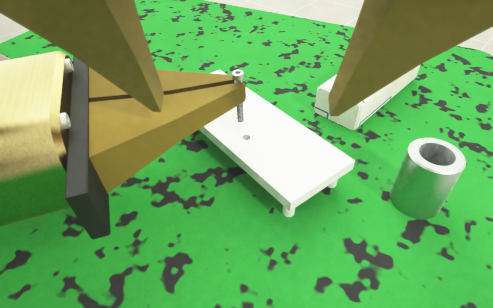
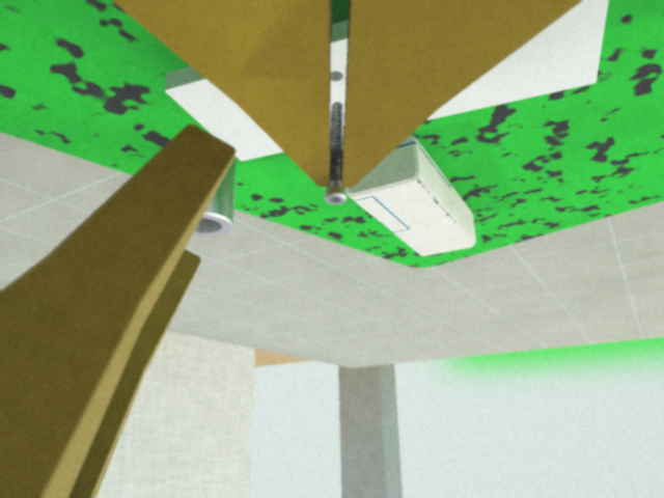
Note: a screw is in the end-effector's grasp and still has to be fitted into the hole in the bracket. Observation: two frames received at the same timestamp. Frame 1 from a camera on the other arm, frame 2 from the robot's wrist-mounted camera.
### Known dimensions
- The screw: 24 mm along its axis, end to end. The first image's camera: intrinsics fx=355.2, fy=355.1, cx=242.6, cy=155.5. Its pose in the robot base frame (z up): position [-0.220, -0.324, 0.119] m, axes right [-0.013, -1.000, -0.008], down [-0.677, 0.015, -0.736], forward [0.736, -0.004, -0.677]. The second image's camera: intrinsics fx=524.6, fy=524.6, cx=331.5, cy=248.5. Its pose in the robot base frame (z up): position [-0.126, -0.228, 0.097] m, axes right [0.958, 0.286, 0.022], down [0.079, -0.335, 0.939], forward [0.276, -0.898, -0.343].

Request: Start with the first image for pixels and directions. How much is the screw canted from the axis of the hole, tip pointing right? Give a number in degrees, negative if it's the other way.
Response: +2
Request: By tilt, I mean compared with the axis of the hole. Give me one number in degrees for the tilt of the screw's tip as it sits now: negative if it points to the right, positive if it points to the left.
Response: -2°
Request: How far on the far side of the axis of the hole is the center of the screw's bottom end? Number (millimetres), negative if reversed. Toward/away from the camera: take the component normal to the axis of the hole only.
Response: -0.5
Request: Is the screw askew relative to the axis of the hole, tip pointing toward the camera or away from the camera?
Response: Away
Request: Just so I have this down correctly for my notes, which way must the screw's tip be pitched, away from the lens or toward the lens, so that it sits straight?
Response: Toward
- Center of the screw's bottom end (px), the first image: [240, 120]
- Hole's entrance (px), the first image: [246, 137]
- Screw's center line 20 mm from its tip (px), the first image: [238, 81]
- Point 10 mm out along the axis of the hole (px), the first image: [246, 119]
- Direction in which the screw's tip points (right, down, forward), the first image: [0.04, 0.69, 0.72]
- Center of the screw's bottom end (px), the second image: [337, 105]
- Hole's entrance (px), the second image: [335, 76]
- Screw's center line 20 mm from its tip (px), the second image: [335, 182]
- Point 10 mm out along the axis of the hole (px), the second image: [336, 112]
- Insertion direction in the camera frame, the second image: [-0.02, -0.94, 0.34]
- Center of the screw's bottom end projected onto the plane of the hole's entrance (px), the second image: [336, 69]
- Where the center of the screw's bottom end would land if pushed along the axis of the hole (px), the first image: [241, 138]
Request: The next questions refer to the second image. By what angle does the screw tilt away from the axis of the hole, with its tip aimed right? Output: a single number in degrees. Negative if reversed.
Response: +3
